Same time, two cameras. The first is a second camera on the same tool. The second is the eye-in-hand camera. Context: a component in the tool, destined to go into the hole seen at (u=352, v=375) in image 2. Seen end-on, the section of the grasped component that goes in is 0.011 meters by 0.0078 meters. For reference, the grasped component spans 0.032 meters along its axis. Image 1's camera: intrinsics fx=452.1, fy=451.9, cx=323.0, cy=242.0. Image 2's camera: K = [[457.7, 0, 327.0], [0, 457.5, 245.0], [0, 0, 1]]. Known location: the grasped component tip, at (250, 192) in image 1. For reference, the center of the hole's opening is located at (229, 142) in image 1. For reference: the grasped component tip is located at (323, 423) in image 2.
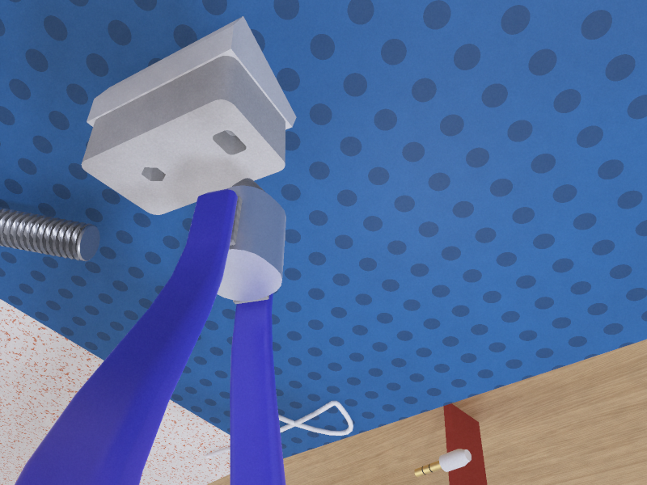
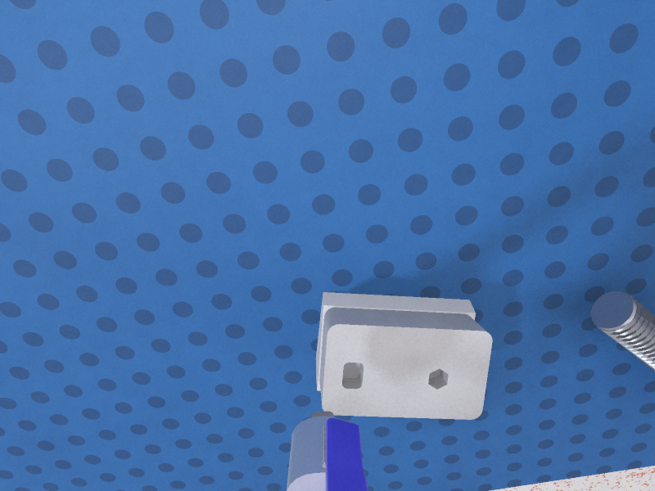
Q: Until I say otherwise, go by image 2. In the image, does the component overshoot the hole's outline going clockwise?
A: No.
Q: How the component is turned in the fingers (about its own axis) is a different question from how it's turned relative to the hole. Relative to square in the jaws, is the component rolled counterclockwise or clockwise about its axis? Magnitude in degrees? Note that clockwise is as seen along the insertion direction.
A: 21° counterclockwise
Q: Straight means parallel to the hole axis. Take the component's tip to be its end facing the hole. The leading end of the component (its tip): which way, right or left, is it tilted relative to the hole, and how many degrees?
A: Right, 5°
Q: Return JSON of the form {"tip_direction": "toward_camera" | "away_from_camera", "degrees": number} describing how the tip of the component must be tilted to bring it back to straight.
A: {"tip_direction": "away_from_camera", "degrees": 8}
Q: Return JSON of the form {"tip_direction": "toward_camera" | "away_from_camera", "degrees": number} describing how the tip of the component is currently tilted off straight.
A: {"tip_direction": "toward_camera", "degrees": 8}
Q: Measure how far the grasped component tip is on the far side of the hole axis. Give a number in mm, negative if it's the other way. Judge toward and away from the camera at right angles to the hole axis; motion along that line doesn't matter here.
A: 1
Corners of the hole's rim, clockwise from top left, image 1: (209, 136), (229, 128), (248, 148), (229, 156)
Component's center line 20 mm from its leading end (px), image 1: (243, 241)
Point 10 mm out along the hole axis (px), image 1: (227, 164)
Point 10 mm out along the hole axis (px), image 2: (355, 387)
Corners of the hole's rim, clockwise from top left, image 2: (343, 362), (364, 363), (361, 389), (341, 388)
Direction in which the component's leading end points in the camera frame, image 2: [0.00, -0.33, 0.94]
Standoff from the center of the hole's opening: 30 mm
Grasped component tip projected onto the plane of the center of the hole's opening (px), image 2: (319, 383)
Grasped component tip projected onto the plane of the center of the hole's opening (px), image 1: (255, 122)
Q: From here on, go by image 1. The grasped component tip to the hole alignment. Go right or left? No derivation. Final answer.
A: Left
